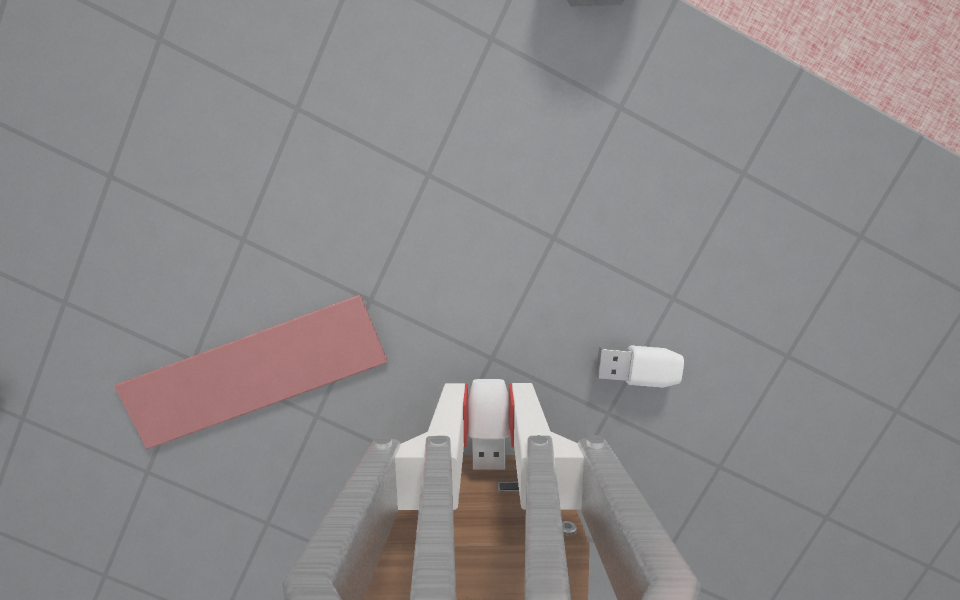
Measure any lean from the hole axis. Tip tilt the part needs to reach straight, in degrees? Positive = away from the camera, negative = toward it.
+8°
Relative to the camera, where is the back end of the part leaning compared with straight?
Away from the camera
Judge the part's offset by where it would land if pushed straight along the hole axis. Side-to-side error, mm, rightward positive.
-10 mm
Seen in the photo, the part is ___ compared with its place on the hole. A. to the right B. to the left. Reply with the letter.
B
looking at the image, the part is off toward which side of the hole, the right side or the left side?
the left side
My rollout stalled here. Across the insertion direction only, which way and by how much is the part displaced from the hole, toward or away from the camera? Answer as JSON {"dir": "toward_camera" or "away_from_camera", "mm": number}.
{"dir": "away_from_camera", "mm": 2}
